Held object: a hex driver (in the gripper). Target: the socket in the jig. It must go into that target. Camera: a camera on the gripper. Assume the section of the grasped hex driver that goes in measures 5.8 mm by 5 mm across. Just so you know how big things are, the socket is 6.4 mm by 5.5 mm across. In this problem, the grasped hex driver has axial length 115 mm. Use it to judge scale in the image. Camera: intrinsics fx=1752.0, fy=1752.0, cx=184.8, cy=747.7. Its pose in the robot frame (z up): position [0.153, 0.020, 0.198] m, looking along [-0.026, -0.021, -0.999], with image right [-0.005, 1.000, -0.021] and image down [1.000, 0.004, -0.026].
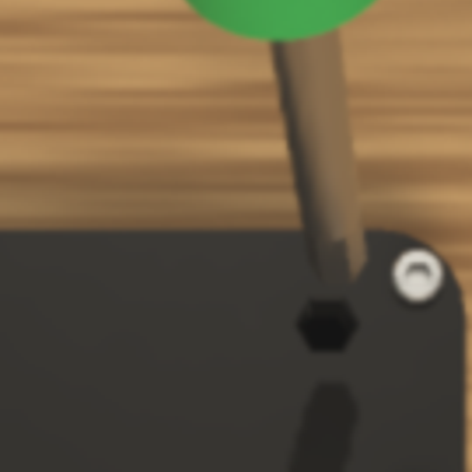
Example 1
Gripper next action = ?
Swing the hex driver's top 10° right and 8° toward the camera, pivoting on its tip. Shift the hex driver 1.5 mm toward the camera. Then slide it straight in.
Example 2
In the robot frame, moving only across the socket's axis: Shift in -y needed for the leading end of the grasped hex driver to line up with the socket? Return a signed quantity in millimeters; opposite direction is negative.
0.0
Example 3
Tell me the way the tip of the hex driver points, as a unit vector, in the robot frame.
[0.18, 0.13, -0.98]
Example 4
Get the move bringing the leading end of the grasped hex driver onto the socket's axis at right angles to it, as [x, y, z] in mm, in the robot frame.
[1.5, 0.0, 0.0]
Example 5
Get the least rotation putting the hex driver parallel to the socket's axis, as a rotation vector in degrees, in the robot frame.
[-8, 10, 0]
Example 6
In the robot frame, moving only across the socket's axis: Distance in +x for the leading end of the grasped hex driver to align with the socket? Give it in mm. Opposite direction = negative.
1.5
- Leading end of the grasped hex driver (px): x=337, y=263
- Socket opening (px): x=327, y=324
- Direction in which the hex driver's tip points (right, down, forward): [0.15, 0.20, 0.97]
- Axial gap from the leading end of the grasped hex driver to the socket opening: 17.2 mm
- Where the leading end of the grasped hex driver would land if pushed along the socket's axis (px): x=327, y=310
